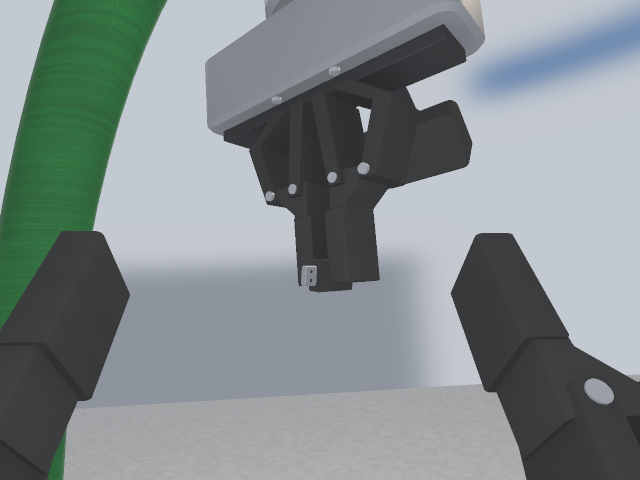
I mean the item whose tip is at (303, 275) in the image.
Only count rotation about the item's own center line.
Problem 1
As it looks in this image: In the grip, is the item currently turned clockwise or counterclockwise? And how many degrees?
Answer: 10 degrees clockwise
